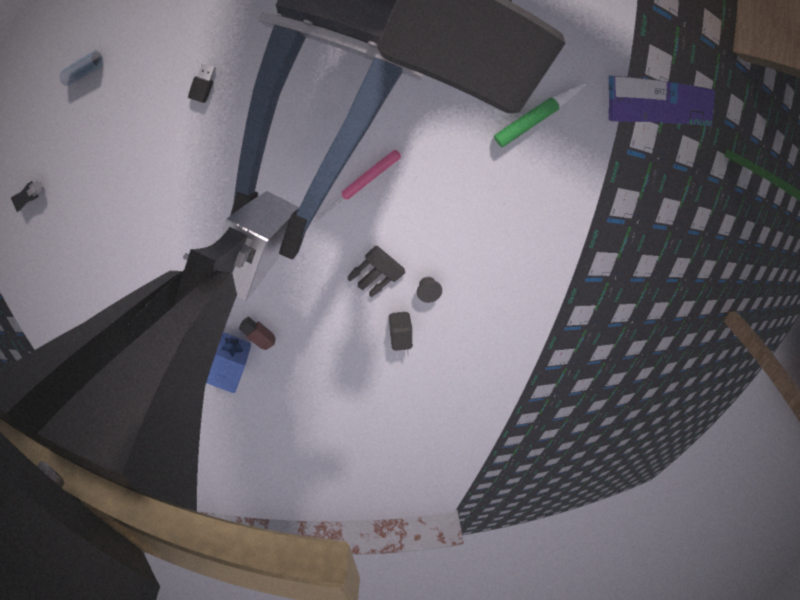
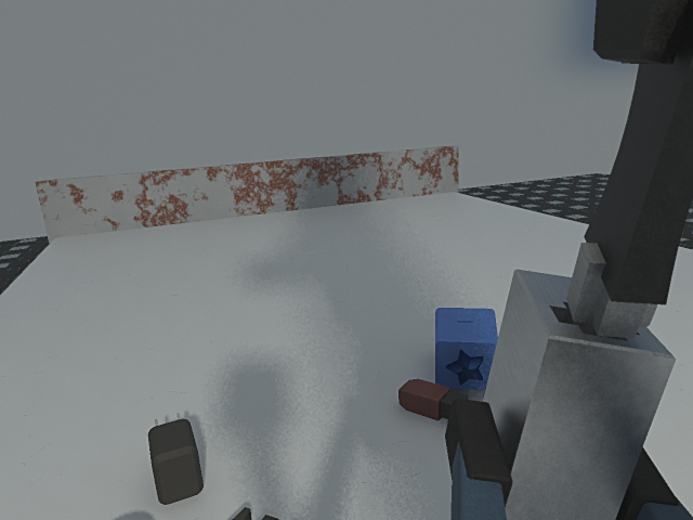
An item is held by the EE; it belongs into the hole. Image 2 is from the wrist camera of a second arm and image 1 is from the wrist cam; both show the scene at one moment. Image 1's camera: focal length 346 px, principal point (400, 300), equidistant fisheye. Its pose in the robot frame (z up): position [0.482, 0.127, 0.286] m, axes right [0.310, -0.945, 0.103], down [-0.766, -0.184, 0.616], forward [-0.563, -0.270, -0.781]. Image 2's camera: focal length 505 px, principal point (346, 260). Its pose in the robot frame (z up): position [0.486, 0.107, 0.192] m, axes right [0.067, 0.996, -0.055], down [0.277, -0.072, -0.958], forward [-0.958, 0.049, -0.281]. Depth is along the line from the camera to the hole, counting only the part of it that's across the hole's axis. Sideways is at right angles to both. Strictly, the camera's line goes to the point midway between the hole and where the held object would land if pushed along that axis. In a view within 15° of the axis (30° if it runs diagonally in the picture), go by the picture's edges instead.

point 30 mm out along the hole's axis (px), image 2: (637, 175)
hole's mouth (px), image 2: (592, 319)
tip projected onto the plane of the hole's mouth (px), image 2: (602, 324)
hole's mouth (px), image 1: (239, 249)
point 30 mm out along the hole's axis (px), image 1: (209, 280)
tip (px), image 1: (236, 247)
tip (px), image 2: (605, 313)
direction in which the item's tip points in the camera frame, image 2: [0.04, 0.82, 0.57]

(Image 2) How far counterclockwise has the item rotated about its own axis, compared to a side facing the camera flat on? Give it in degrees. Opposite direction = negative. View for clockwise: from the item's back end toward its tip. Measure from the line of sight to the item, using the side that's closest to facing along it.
24
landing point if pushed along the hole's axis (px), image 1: (238, 245)

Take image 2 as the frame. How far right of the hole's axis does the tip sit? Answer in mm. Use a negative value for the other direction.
2

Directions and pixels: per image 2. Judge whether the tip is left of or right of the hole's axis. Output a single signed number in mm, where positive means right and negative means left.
2
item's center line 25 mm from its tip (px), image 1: (221, 260)
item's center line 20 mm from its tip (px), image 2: (633, 229)

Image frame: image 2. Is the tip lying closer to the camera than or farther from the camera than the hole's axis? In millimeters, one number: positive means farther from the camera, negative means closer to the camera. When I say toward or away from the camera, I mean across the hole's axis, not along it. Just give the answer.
-1

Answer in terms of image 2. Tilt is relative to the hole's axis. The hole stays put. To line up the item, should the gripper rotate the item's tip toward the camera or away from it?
Rotate the tip 18° toward the camera.
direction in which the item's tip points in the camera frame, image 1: [-0.21, -0.34, 0.92]

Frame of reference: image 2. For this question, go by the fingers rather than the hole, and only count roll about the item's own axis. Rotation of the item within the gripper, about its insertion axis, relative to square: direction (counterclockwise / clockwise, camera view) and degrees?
clockwise, 27°

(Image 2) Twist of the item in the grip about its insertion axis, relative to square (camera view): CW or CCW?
CW
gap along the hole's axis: 2 mm

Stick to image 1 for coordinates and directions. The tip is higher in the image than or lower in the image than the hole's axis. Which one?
higher

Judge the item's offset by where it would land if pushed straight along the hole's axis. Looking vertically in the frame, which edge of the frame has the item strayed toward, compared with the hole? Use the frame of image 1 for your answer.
The top edge
